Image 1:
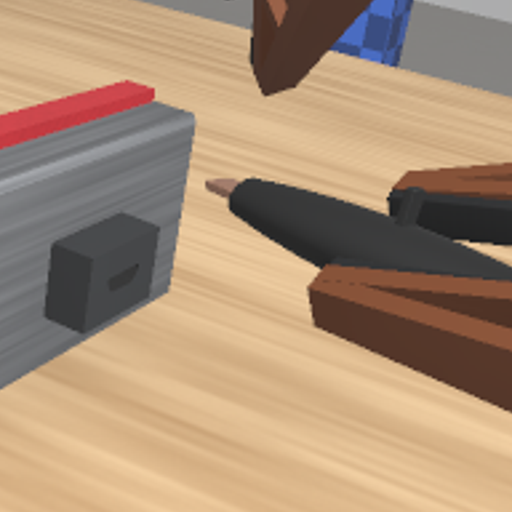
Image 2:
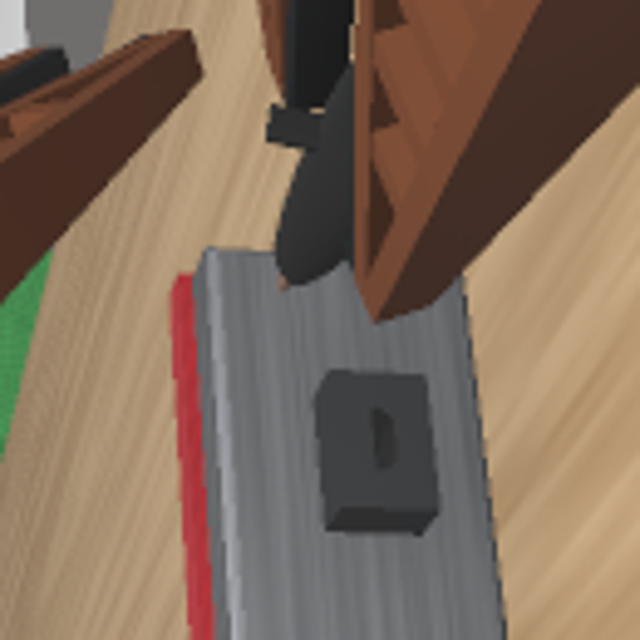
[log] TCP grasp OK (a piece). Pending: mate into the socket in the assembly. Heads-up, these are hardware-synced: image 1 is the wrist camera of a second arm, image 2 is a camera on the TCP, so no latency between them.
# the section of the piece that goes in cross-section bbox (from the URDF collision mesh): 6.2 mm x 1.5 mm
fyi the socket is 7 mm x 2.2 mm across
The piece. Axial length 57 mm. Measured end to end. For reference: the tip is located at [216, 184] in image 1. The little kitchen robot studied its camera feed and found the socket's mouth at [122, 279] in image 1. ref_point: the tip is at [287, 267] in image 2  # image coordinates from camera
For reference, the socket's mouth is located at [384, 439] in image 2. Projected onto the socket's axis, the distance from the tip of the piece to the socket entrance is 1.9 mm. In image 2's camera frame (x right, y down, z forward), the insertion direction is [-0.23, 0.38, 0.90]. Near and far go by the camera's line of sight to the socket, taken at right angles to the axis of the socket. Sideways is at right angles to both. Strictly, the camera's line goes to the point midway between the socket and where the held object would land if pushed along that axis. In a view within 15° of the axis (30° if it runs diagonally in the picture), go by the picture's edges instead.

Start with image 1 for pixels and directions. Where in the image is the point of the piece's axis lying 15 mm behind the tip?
[309, 223]
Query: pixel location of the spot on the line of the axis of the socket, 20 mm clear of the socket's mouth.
[264, 336]
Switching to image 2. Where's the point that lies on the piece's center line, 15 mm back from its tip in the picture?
[329, 204]
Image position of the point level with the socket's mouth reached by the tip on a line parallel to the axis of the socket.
[282, 277]
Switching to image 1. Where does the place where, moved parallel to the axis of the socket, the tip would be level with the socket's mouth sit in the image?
[204, 179]
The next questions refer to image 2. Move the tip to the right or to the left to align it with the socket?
right
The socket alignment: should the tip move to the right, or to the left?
right
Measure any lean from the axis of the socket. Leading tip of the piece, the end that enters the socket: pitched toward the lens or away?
Away
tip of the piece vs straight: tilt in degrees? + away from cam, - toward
+7.5°
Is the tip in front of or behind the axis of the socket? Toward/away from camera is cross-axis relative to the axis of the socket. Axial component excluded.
behind
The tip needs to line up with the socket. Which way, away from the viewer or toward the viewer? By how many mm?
11 mm toward
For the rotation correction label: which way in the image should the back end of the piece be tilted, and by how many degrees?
Left, 4.4°
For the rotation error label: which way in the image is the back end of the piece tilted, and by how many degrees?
Right, 4.4°
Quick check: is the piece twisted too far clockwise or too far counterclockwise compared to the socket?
clockwise
